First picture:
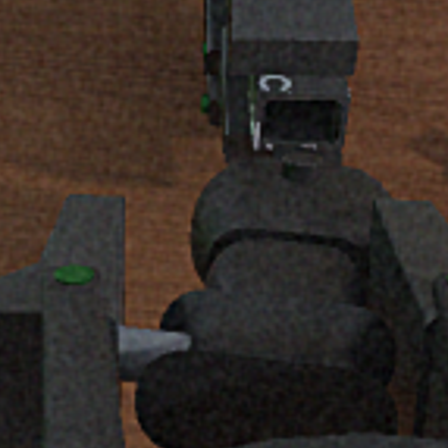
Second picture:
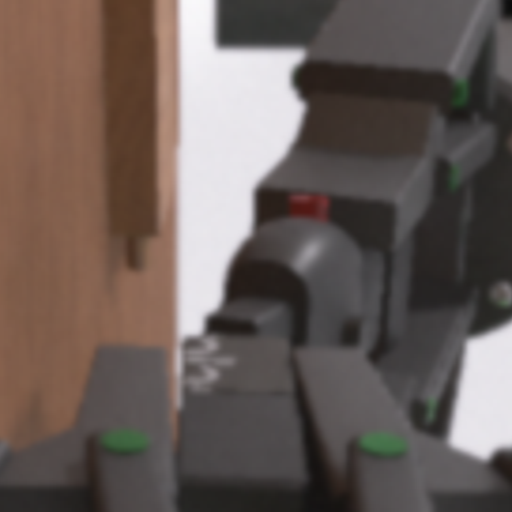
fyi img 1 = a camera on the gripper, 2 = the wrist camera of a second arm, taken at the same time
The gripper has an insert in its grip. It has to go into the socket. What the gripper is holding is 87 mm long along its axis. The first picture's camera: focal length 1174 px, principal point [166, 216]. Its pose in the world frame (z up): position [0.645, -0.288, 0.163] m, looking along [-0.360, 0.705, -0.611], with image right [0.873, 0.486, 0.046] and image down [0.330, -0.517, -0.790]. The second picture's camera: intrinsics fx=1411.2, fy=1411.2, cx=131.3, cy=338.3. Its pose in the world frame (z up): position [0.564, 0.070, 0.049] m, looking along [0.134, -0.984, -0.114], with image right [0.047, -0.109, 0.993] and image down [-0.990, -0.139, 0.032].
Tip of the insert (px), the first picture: [306, 167]
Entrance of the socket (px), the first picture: [300, 122]
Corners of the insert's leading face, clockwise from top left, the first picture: [275, 144], [342, 150], [337, 191], [271, 184]
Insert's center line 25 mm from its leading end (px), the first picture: [297, 218]
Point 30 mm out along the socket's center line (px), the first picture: [315, 227]
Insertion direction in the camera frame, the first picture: [0.00, -0.66, 0.75]
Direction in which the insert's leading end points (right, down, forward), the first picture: [0.17, -0.37, 0.92]
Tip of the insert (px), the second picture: [227, 362]
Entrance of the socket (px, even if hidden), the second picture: [232, 402]
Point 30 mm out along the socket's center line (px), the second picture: [229, 318]
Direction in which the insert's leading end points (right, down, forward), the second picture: [-0.37, 0.17, -0.91]
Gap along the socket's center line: 13.2 mm
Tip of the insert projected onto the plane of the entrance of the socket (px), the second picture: [228, 402]
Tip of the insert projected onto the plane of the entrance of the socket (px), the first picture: [300, 124]

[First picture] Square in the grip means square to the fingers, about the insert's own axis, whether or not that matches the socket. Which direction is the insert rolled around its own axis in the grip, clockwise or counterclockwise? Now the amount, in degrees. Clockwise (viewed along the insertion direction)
2° clockwise

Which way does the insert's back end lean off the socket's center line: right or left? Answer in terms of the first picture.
Left

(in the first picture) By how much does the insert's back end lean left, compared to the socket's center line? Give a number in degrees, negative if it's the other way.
6

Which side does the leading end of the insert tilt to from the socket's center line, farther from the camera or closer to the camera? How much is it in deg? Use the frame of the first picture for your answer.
21° farther

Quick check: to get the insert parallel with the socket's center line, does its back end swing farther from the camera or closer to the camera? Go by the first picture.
Farther
